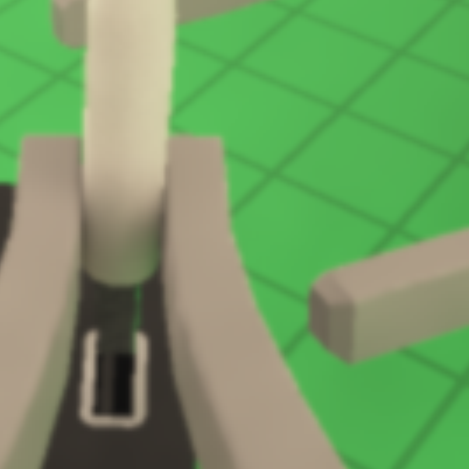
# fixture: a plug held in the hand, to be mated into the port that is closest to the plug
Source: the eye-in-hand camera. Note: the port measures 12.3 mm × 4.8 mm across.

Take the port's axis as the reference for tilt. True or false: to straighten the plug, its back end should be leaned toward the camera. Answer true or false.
false
